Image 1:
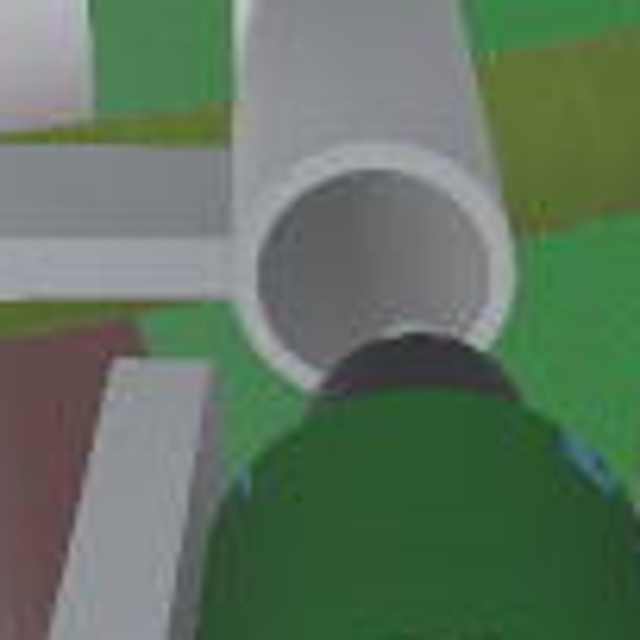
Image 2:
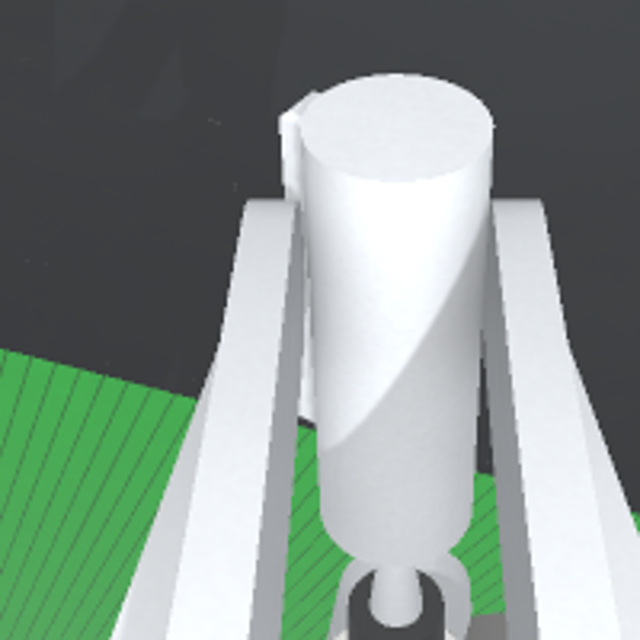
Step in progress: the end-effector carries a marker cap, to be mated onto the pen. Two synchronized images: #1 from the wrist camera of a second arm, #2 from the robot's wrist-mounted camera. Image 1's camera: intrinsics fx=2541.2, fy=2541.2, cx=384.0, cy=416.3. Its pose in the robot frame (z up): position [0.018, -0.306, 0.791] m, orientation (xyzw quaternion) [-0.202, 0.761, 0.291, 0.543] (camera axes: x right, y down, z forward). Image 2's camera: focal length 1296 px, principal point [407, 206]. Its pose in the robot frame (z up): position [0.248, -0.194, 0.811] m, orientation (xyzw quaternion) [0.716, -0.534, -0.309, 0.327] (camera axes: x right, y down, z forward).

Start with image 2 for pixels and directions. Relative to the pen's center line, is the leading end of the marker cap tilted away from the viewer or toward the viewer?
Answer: Away
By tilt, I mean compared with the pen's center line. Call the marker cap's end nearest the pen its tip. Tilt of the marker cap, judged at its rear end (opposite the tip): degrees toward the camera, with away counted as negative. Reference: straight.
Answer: 2°
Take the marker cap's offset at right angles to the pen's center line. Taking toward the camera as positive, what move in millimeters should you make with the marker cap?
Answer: -1.9 mm
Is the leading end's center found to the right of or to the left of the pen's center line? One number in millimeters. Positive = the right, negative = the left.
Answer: 0.0
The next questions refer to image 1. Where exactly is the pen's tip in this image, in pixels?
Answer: [411, 352]
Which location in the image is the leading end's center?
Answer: [373, 278]
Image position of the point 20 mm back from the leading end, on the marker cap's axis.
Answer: [360, 148]
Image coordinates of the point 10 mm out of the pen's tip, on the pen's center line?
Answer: [407, 274]
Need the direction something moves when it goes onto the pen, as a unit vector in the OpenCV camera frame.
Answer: [0.01, 0.45, -0.89]
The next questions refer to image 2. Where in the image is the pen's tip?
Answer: [396, 550]
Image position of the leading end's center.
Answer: [396, 506]
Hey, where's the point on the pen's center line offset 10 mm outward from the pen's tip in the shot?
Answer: [396, 488]
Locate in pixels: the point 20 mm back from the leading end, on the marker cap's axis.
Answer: [396, 368]
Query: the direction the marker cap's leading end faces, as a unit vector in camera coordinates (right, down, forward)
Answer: [-0.01, 0.79, 0.61]
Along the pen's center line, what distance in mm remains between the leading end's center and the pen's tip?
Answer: 9.4 mm
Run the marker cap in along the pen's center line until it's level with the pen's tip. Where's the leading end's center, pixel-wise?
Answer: [396, 564]
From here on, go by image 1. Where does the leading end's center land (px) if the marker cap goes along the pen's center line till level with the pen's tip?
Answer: [375, 352]
